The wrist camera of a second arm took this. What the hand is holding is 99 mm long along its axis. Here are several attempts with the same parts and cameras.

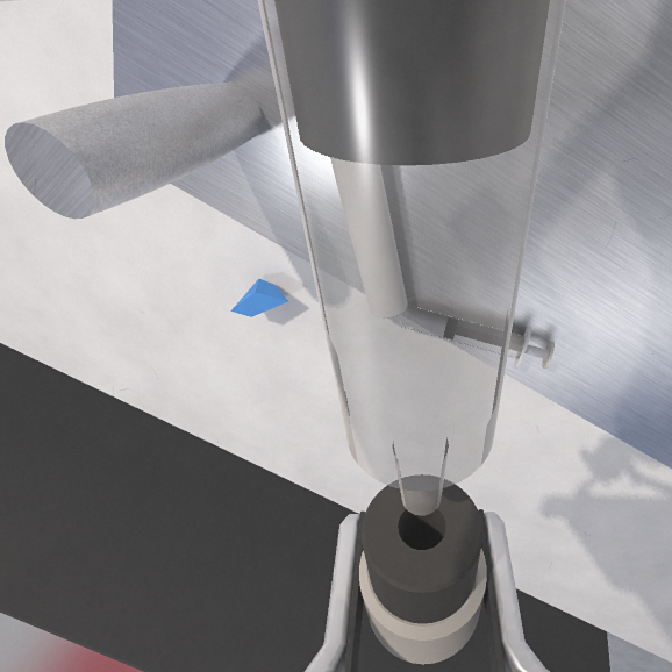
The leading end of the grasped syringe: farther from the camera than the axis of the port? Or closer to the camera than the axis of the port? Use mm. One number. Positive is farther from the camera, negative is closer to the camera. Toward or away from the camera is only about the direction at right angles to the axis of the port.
0.0
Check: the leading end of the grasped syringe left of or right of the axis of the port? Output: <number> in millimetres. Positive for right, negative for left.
0.0
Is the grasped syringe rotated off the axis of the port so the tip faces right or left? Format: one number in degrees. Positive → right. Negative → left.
0
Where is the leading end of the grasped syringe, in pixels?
x=421, y=497
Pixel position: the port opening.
x=422, y=525

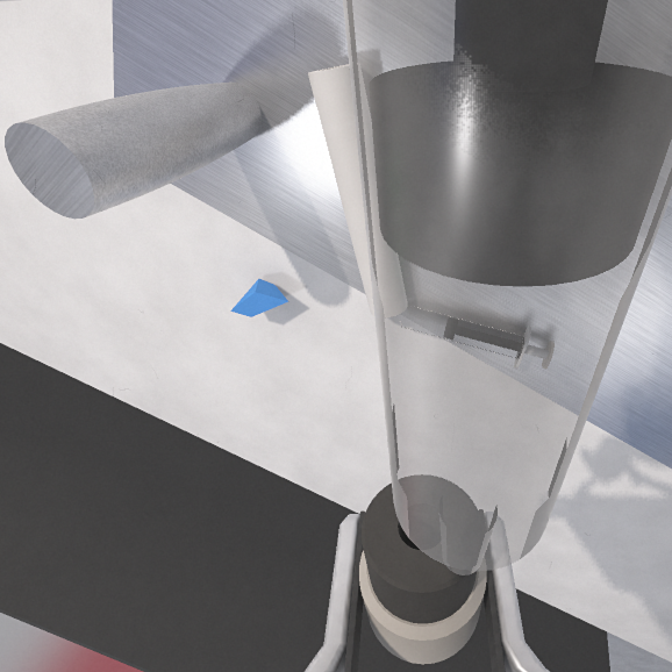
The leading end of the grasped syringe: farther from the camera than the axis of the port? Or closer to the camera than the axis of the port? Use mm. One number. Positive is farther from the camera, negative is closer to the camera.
-4.7
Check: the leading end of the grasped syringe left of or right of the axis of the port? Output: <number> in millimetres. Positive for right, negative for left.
4.8
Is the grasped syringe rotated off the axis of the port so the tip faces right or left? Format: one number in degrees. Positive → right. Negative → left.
0
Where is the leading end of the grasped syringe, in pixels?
x=462, y=554
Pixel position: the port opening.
x=422, y=525

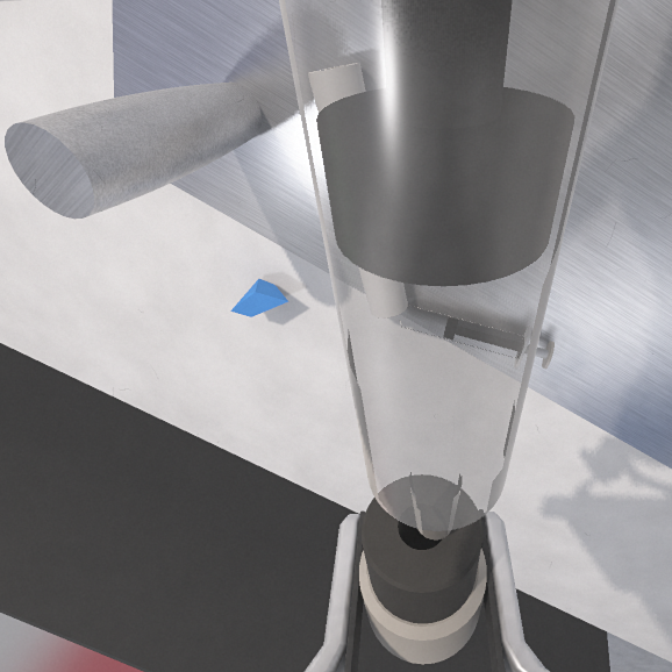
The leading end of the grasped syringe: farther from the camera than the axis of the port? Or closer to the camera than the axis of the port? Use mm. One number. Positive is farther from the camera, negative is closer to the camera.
-0.4
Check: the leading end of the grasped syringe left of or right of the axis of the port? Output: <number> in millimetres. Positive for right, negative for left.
1.6
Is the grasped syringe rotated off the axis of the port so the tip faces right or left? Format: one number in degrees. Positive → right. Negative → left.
0
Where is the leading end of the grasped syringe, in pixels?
x=434, y=521
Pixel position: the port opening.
x=422, y=525

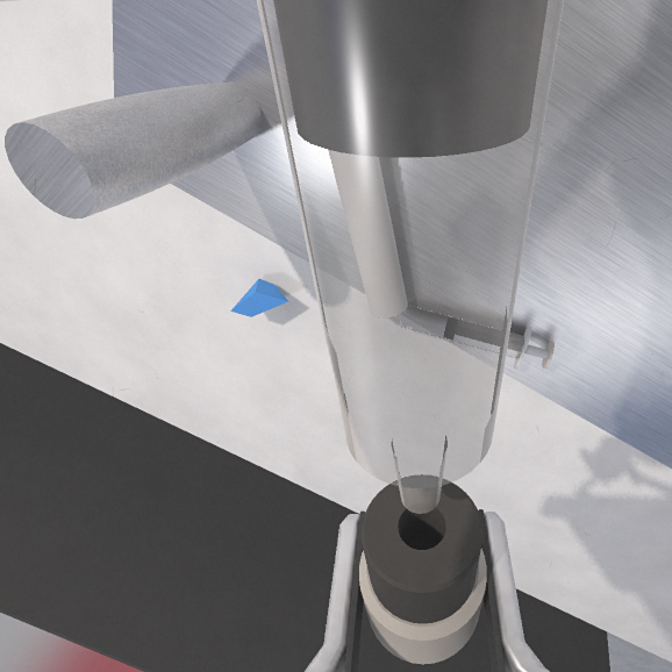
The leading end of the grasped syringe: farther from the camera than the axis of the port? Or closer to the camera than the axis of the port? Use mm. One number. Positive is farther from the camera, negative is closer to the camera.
0.1
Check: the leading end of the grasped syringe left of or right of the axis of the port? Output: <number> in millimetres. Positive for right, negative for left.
-0.1
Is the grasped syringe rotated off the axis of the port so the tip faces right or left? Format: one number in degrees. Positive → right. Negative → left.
0
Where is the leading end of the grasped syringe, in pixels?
x=420, y=495
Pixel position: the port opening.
x=422, y=525

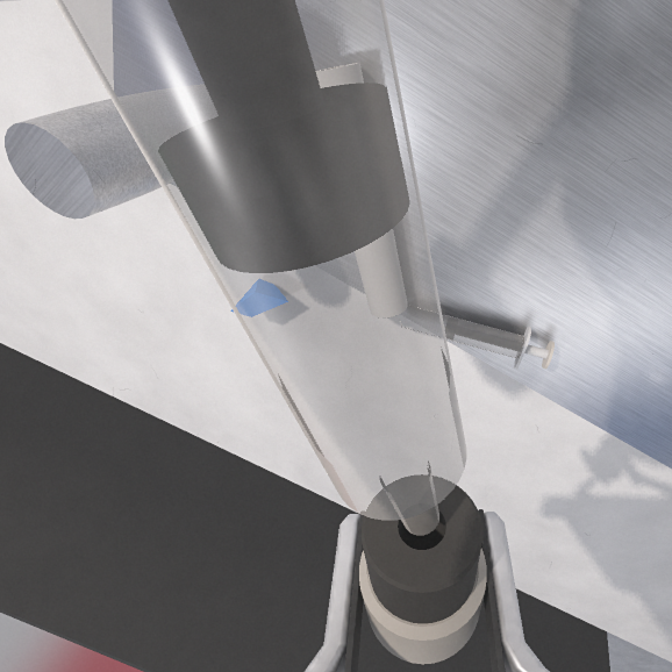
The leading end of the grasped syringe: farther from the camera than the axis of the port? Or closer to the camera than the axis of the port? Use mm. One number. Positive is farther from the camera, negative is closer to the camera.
0.0
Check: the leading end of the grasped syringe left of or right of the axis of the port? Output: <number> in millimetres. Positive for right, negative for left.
0.0
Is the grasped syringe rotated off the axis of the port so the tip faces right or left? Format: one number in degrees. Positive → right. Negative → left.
10
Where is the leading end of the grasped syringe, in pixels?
x=421, y=517
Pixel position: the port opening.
x=422, y=525

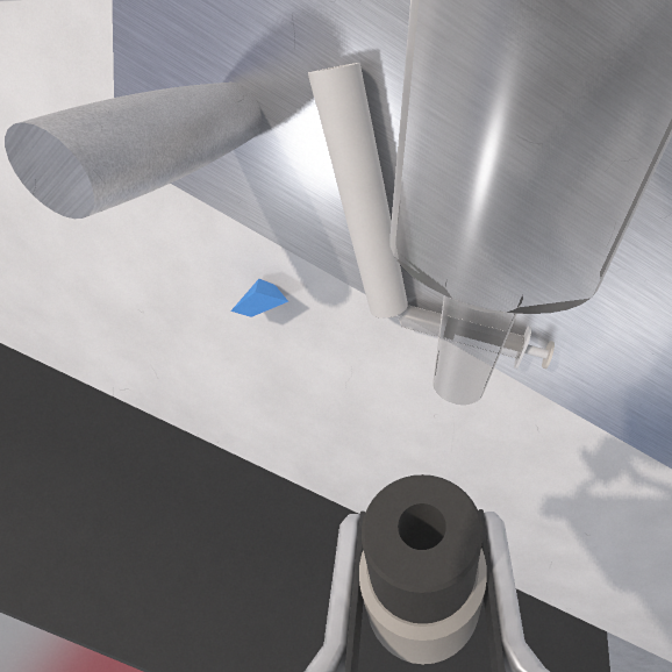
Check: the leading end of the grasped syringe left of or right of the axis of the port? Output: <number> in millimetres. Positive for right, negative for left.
3.3
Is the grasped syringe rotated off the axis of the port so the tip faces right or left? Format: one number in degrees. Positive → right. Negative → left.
-8
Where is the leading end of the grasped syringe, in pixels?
x=458, y=385
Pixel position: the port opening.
x=422, y=525

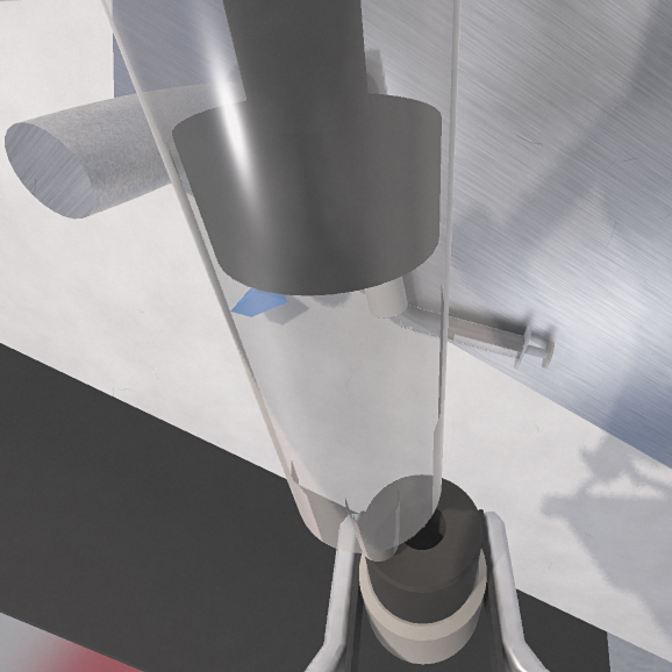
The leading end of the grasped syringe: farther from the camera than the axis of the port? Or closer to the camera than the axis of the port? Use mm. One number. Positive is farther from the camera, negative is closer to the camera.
-2.3
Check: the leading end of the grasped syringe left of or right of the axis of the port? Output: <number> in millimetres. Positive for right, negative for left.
-5.2
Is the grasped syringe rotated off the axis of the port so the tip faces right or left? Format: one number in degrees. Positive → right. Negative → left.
0
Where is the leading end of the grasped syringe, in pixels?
x=379, y=542
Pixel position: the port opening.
x=422, y=525

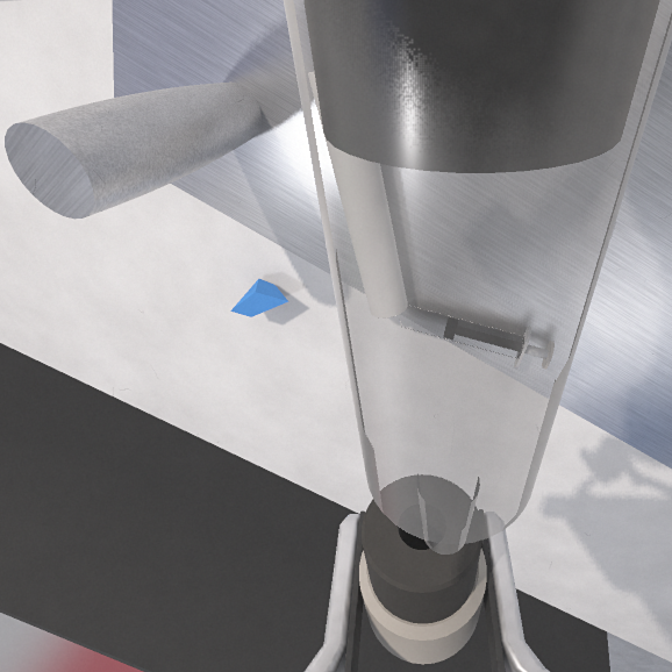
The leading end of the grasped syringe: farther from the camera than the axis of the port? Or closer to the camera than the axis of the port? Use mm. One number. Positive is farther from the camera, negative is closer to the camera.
-4.8
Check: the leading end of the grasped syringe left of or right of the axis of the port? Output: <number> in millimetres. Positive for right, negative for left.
2.6
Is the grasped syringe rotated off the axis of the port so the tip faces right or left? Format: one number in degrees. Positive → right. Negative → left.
0
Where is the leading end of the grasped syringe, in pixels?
x=445, y=532
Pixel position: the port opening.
x=422, y=525
